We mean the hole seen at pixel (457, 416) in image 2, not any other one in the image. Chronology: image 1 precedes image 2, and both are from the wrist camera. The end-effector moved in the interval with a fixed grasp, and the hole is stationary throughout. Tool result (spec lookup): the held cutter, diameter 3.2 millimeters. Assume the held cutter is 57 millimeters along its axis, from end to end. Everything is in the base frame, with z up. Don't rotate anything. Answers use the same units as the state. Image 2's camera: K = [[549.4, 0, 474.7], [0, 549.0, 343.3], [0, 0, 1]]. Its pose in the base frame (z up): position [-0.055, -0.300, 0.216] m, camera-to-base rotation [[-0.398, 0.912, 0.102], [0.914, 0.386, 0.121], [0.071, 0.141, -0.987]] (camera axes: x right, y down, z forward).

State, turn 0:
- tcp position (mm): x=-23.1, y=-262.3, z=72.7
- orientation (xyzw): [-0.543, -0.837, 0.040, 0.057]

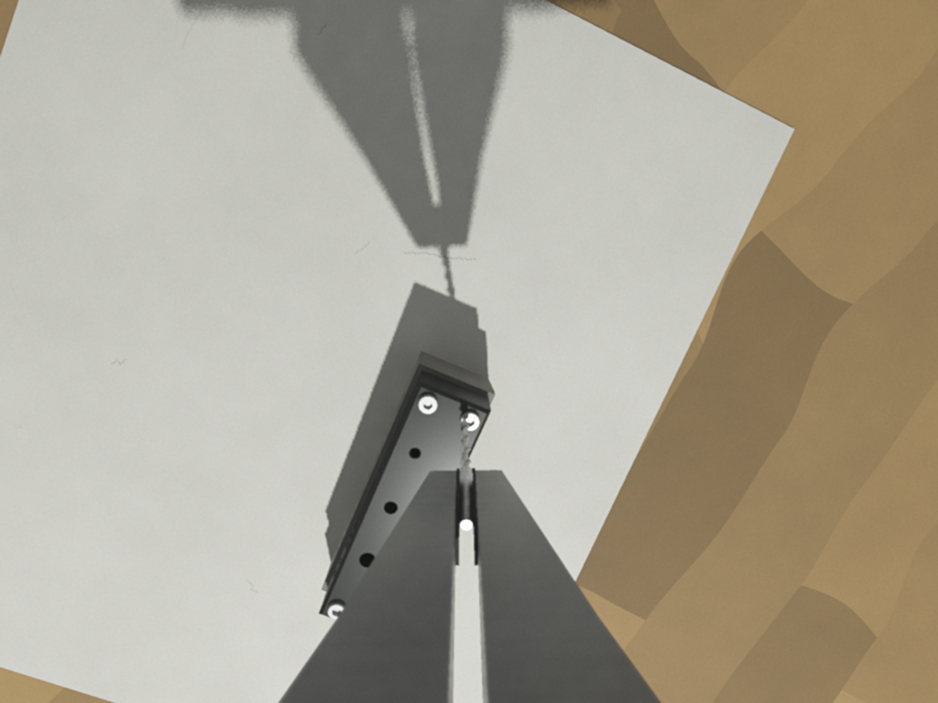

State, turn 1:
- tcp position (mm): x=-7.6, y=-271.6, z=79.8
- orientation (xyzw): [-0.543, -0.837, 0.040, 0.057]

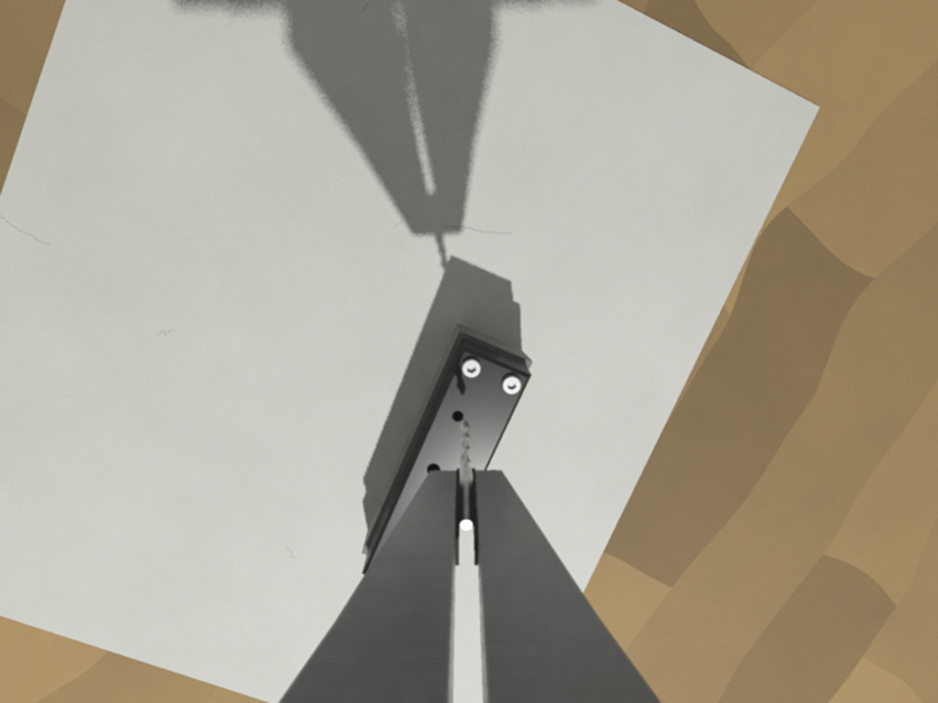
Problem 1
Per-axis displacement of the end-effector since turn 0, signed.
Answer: x=15.5, y=-9.3, z=7.1
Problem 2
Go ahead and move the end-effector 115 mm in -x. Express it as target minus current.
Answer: x=-115.0, y=0.0, z=0.0
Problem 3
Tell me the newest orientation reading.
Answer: [-0.543, -0.837, 0.040, 0.057]
